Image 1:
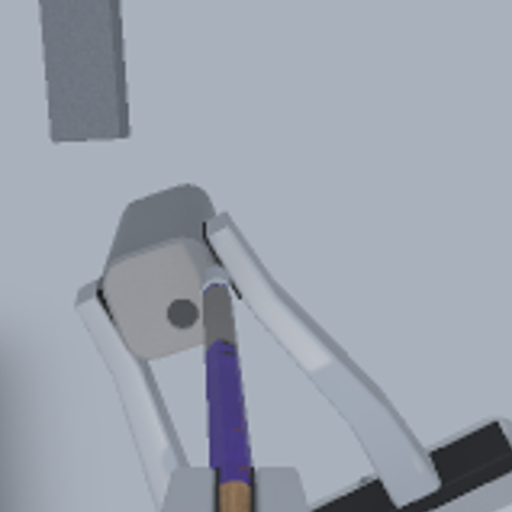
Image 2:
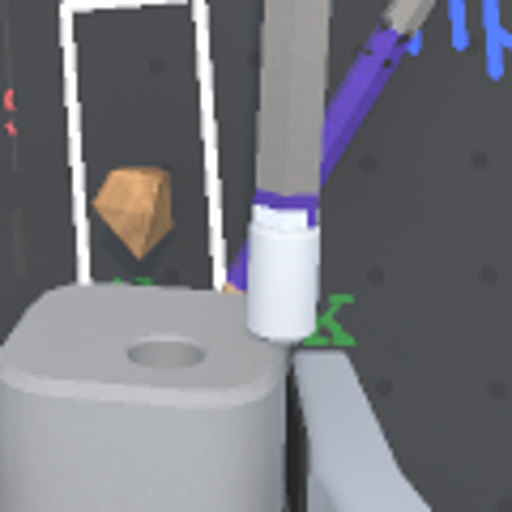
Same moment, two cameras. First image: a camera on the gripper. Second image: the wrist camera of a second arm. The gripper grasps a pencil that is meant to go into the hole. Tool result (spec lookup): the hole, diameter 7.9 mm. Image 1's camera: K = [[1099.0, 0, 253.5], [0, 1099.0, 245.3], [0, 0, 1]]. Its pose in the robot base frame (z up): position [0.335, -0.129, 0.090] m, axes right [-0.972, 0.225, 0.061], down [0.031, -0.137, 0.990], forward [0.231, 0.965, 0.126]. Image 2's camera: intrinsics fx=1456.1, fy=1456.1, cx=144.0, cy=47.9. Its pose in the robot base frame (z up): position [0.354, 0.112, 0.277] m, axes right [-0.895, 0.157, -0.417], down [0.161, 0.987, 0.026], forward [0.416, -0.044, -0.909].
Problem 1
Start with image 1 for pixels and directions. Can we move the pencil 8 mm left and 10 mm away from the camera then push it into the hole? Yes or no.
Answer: Yes. It's already straight, so go ahead.
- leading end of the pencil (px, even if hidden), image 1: (215, 278)
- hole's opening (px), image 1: (182, 313)
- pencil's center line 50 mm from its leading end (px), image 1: (221, 348)
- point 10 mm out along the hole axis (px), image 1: (181, 327)
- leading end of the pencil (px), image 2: (279, 334)
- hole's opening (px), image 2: (165, 351)
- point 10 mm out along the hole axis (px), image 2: (167, 258)
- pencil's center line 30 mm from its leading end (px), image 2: (294, 56)
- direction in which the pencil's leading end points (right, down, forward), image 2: [-0.03, 0.98, 0.21]
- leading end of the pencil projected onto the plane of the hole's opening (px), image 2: (279, 336)
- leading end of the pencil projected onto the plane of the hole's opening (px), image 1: (215, 278)

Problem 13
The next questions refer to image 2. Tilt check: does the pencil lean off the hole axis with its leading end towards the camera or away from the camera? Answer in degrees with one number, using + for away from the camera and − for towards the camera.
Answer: 1
